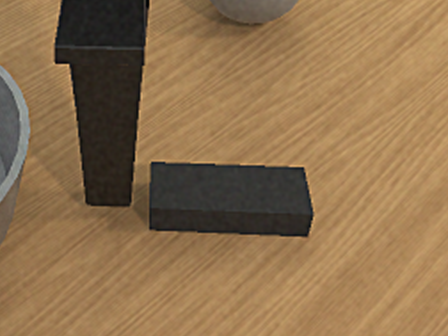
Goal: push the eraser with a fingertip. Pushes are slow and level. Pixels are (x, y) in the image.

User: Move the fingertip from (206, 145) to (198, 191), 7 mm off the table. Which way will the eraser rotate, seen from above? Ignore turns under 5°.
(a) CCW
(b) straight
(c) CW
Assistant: a

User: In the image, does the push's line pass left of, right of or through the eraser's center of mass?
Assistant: Left of it

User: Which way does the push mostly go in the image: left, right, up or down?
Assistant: down
